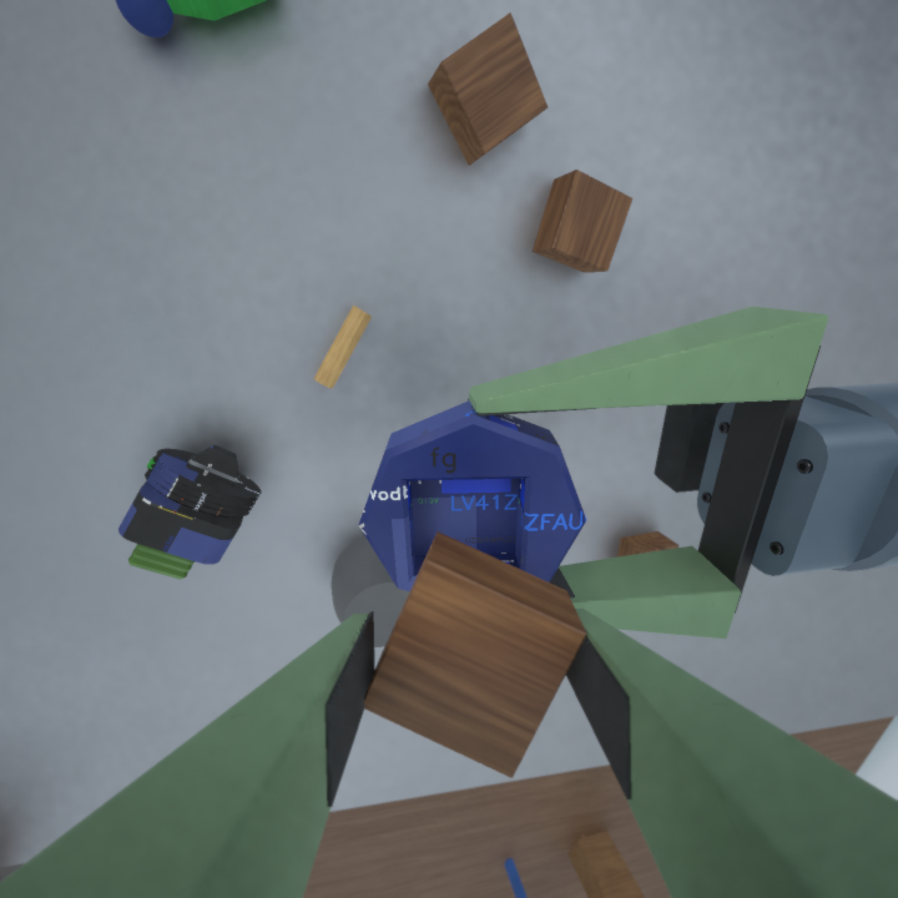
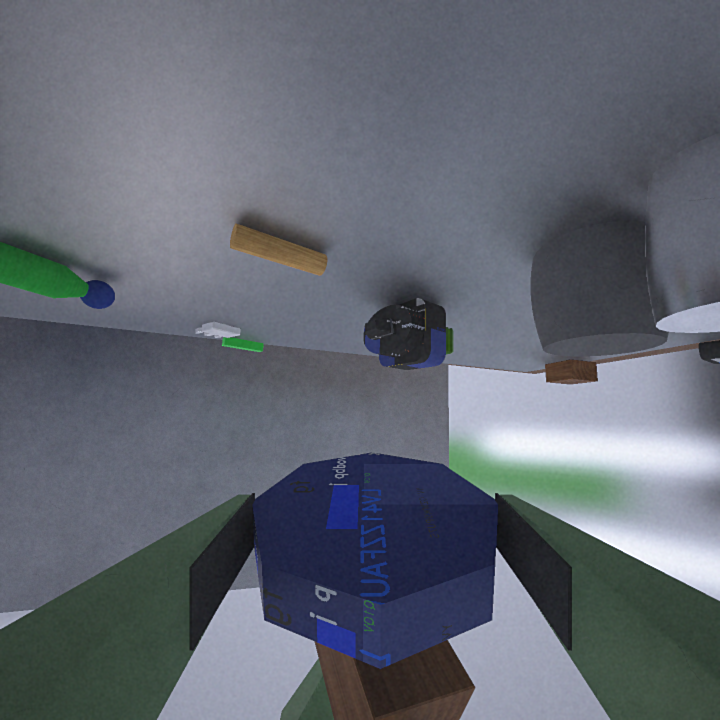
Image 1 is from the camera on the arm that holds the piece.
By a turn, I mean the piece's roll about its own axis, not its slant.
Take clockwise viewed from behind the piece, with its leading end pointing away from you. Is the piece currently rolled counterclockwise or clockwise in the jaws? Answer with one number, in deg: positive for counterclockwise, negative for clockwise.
-25
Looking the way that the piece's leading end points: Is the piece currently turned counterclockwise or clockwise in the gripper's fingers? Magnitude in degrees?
25° clockwise
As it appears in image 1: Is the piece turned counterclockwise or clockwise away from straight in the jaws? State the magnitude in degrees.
25° clockwise
